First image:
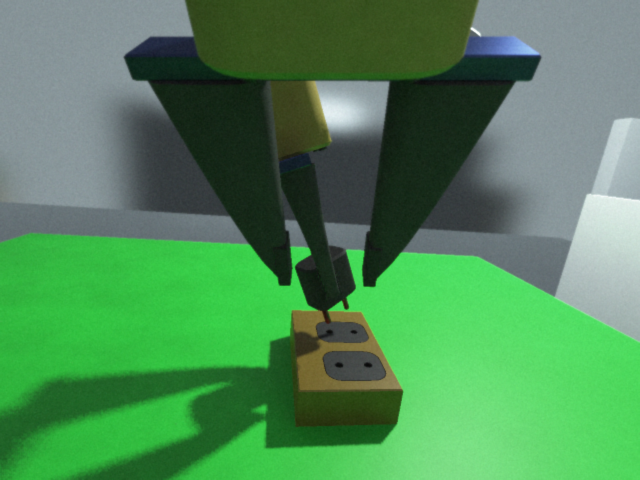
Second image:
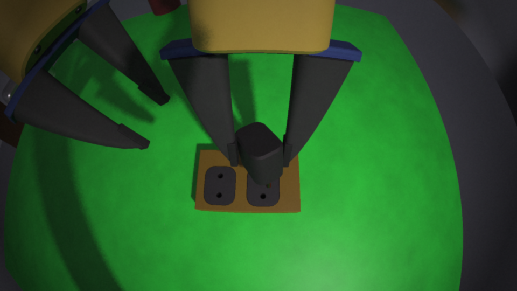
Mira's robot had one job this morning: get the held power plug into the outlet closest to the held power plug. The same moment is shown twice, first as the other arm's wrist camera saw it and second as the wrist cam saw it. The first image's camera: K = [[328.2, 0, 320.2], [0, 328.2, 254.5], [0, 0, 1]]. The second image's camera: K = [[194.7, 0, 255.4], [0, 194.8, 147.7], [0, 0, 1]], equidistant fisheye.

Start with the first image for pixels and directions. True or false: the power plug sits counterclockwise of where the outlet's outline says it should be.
True.
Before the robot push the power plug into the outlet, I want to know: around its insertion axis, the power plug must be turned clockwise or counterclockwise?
Clockwise
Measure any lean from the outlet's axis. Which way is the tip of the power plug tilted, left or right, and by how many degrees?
Right, 19.7 degrees
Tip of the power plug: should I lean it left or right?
Left.
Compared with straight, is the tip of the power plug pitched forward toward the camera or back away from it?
The tip is pitched back away from the camera.
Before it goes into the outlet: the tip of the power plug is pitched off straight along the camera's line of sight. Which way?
Away from the lens
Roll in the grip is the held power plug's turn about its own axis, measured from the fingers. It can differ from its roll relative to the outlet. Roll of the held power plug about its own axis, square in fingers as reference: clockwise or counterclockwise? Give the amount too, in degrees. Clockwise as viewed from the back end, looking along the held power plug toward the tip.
Counterclockwise, 30.4 degrees
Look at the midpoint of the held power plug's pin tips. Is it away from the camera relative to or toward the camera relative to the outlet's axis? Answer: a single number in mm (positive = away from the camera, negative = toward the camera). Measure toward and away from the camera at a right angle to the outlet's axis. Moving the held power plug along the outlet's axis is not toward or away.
-1.0
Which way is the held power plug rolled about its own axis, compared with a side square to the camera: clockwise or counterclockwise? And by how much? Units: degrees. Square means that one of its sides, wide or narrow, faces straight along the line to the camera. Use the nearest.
Counterclockwise, 32.0 degrees
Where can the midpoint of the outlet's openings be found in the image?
(341, 331)
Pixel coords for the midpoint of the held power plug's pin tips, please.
(338, 315)
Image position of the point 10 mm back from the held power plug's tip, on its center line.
(334, 304)
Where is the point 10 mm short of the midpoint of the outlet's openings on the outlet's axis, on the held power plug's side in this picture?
(343, 319)
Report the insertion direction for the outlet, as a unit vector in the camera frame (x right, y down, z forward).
[-0.09, 0.96, 0.28]
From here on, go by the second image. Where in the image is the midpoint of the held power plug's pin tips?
(263, 178)
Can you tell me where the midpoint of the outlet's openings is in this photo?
(263, 186)
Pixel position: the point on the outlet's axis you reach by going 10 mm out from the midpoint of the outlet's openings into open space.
(263, 184)
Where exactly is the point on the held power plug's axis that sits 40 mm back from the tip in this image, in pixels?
(258, 147)
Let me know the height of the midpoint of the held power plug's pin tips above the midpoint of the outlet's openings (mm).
13.5 mm
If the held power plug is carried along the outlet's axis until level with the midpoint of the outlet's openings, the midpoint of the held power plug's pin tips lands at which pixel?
(263, 181)
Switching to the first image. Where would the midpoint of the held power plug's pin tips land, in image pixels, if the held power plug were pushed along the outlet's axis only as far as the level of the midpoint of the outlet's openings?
(336, 331)
